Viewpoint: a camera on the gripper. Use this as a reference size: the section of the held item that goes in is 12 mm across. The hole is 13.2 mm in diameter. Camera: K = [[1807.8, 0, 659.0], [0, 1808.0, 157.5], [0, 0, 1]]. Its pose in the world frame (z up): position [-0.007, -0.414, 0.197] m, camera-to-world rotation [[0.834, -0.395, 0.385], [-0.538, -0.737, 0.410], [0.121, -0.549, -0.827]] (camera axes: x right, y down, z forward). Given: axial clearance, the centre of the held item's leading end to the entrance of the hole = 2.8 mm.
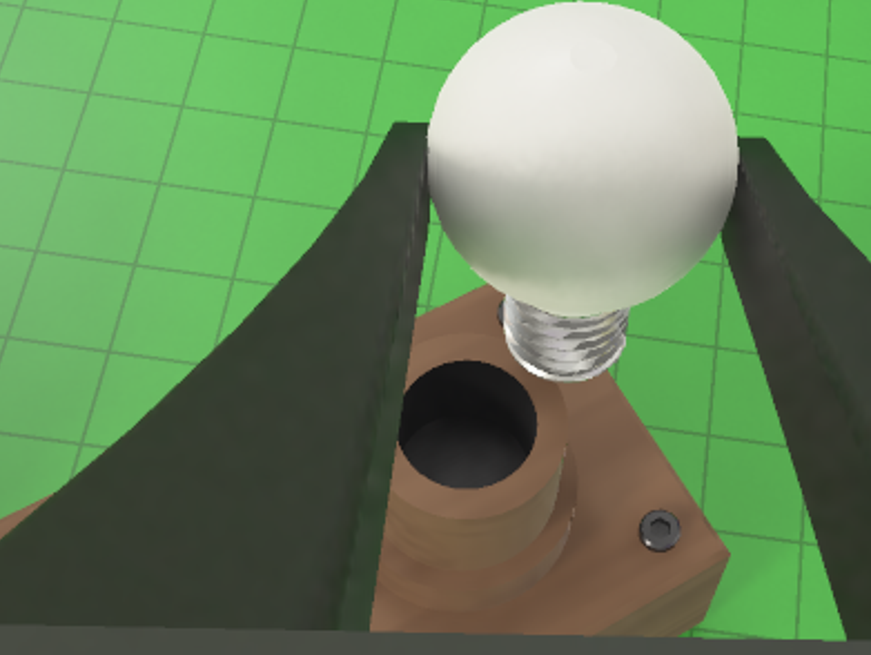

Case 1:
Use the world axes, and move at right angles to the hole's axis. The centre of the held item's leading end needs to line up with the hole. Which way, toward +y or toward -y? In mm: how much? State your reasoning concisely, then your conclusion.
Move to the right ≈ -8.1 mm, along [0.80, -0.60, 0.00]
Move further from the camera ≈ -9.3 mm, along [0.60, 0.80, 0.00]
y: -8.1 × -0.6 + -9.3 × 0.8 = -2.6 mm
=> 2.6 mm -y

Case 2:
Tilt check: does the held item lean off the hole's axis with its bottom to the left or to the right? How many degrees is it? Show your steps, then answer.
Bottom at (564, 332)
30 mm back along its center line: (584, 137)
If it were straight, that would be at (593, 159)
The difference has a component of 10.9 px to the left
At about 12.21 px/mm, that's 10.9 / 12.21 = 0.9 mm
Its upper end leans asin(0.9 / 30) = 2° that way, so its bottom points to the right
=> 2° right

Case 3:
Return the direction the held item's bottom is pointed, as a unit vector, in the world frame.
[-0.02, -0.08, -1.00]

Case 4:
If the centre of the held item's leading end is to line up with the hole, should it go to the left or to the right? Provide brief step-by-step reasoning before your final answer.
Bottom at (564, 332), hole at (466, 423)
Gap along the axis ≈ 2.8 mm
Pushed straight in, it lands at (562, 345)
Its miss has a component of 85.3 px to the right
Scale that way ≈ 10.54 px/mm
Offset = 85.3 / 10.54 = 8.1 mm
=> left

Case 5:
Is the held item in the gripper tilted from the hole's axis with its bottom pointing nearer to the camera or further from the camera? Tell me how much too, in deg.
4° nearer

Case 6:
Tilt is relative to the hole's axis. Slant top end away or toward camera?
toward

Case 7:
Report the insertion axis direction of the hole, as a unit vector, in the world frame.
[0.00, 0.00, -1.00]

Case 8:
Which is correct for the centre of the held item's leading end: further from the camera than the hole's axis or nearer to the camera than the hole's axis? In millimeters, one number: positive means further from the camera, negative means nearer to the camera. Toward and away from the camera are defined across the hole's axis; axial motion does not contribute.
9.3

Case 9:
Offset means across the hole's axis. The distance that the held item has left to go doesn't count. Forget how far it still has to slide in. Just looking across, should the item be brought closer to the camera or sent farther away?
closer

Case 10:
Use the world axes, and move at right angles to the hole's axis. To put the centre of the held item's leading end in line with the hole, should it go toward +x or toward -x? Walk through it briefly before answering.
Move to the right ≈ -8.1 mm, along [0.80, -0.60, 0.00]
Move further from the camera ≈ -9.3 mm, along [0.60, 0.80, 0.00]
x: -8.1 × 0.8 + -9.3 × 0.6 = -12.1 mm
=> -x
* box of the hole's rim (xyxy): [396, 360, 536, 488]
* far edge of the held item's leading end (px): (570, 282)
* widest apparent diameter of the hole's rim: 141 px
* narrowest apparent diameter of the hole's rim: 128 px
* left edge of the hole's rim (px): (396, 415)
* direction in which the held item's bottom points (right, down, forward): [-0.10, 0.61, 0.79]
